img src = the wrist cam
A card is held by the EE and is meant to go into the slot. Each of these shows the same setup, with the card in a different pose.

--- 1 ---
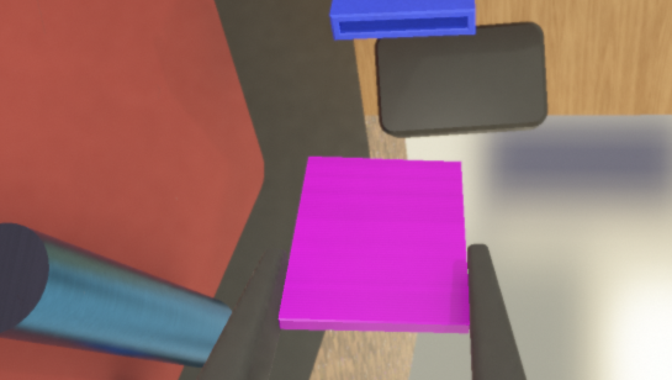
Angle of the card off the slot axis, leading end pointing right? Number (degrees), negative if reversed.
0
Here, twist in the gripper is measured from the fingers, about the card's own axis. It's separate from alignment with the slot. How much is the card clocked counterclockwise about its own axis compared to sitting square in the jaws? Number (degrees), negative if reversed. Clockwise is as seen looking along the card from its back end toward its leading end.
-5
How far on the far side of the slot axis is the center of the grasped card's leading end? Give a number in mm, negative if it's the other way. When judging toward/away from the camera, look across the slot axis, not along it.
3.2
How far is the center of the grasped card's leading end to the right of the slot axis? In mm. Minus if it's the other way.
-1.4
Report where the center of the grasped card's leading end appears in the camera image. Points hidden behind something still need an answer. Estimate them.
(385, 163)
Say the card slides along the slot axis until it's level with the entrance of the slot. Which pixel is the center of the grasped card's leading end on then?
(394, 39)
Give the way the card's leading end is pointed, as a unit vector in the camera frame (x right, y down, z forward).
[0.00, -0.68, 0.73]

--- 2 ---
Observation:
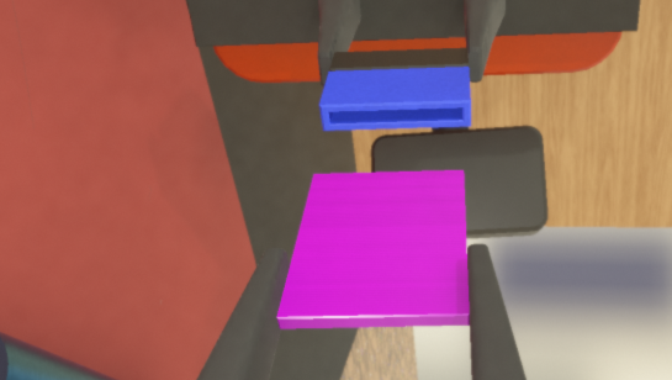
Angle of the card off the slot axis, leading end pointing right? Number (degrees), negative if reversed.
0
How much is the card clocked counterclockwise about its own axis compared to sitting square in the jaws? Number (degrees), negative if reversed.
0
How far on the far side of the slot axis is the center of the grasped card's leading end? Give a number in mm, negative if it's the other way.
0.1
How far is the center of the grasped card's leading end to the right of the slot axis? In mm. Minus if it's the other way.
0.0
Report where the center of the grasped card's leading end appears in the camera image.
(389, 176)
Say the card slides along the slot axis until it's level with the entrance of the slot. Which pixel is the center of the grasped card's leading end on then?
(395, 117)
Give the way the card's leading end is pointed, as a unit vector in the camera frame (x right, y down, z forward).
[0.02, -0.60, 0.80]

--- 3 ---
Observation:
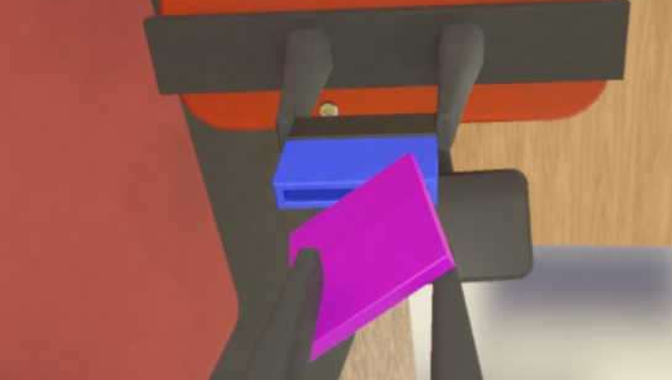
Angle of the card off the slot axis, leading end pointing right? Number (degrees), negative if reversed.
-9
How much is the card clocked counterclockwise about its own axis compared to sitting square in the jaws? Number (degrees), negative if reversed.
31
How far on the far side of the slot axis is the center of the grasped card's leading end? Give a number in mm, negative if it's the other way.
-2.0
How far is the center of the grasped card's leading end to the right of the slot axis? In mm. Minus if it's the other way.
-0.3
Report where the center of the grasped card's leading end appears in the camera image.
(352, 197)
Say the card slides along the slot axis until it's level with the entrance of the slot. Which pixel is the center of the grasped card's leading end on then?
(354, 185)
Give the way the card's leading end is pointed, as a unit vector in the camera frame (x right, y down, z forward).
[-0.16, -0.46, 0.88]

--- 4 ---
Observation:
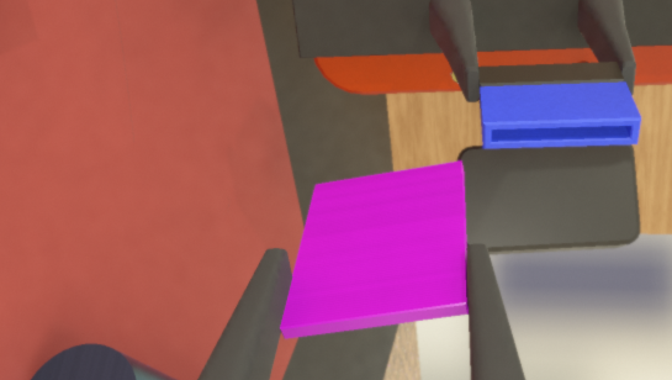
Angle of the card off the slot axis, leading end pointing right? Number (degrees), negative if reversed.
0
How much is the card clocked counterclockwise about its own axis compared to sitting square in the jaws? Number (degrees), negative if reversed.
9
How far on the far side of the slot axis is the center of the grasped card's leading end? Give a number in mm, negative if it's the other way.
-3.2
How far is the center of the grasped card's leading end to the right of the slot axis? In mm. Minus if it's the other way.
-29.2
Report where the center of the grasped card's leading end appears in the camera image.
(389, 177)
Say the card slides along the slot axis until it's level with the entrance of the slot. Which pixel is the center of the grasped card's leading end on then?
(394, 132)
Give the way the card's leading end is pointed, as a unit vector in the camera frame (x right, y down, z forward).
[0.02, -0.59, 0.81]

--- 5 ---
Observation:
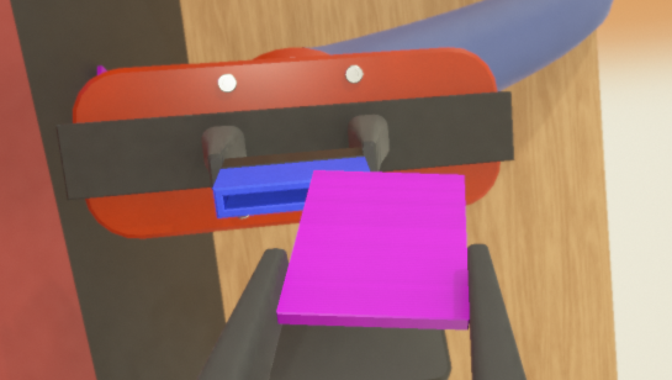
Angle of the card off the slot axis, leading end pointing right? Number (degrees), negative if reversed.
14
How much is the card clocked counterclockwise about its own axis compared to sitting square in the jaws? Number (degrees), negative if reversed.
-4
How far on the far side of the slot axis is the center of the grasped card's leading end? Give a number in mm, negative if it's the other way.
-3.3
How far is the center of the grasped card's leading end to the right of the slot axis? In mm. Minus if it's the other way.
16.0
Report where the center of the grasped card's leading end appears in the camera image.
(389, 177)
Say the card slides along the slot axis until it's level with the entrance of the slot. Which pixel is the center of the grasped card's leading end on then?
(380, 160)
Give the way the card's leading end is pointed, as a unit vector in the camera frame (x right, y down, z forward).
[0.02, -0.59, 0.81]

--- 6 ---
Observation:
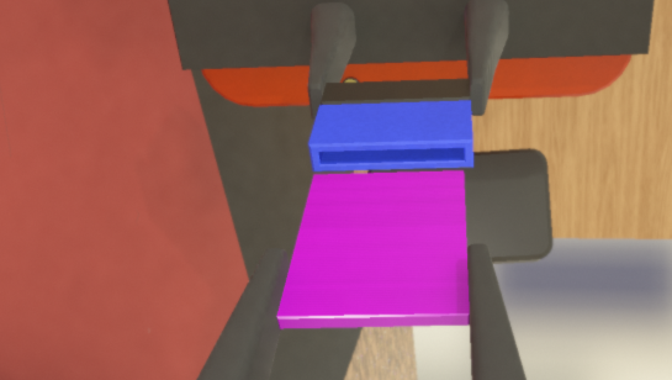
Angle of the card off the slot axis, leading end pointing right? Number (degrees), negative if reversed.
0
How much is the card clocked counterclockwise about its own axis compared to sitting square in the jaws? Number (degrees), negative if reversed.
0
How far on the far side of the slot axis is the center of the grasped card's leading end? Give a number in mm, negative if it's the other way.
0.0
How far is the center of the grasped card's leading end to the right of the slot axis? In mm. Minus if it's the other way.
0.0
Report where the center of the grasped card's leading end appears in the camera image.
(389, 177)
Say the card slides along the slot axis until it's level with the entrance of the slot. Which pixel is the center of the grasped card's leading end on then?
(391, 156)
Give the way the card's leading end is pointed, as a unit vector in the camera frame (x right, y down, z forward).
[0.02, -0.59, 0.81]

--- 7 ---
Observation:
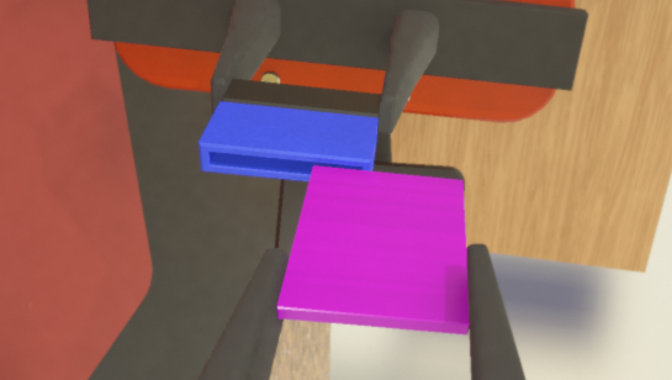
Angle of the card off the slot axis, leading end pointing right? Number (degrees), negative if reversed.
0
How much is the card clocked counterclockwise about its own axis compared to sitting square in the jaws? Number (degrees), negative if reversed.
-9
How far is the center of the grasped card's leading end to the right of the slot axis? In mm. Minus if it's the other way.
16.3
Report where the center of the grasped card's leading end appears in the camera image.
(388, 177)
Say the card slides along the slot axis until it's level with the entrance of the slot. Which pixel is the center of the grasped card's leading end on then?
(388, 176)
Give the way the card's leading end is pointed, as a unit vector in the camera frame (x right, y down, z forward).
[0.02, -0.59, 0.81]
